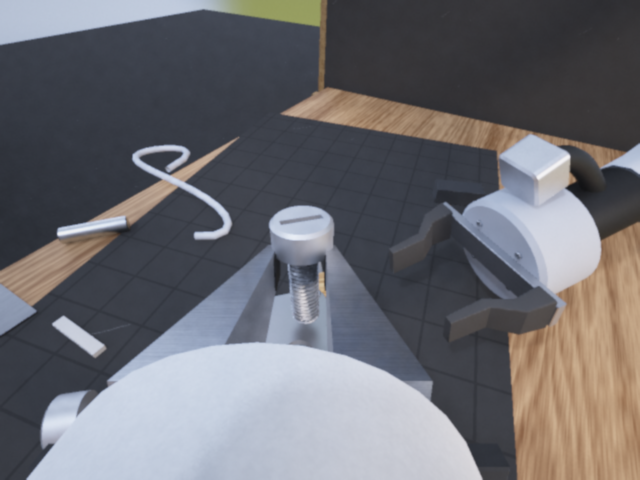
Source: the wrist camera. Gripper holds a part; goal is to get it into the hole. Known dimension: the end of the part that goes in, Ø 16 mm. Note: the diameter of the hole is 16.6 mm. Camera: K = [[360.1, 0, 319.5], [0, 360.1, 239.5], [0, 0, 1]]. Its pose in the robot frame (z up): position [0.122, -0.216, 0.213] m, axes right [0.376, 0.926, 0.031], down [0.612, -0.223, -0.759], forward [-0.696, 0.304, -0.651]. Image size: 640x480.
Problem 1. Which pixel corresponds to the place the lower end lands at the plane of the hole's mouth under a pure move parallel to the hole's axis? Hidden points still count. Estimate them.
[305, 324]
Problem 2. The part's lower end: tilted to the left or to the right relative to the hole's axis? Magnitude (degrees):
Right, 2°
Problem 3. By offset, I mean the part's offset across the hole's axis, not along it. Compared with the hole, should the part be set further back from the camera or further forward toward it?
Further forward
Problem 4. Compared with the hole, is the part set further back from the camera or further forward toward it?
Further back
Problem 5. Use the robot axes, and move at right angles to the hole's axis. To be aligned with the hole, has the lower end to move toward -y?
Yes
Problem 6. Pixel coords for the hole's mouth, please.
[299, 353]
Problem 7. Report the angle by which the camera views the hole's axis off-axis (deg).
32°
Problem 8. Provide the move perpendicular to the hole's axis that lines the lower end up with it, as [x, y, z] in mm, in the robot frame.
[16.2, -9.9, 0.0]
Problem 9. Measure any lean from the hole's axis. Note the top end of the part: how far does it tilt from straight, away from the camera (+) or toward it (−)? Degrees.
7°
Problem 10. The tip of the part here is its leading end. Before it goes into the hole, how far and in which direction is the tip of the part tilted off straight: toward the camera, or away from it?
7° toward the camera
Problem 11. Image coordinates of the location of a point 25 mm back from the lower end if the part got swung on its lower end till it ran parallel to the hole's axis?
[305, 284]
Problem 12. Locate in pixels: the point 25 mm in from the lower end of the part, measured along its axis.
[304, 280]
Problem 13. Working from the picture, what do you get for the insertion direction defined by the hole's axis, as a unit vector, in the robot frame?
[0.00, 0.00, -1.00]
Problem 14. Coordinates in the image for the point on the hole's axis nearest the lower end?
[298, 342]
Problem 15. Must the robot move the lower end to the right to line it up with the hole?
No
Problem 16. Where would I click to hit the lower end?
[305, 314]
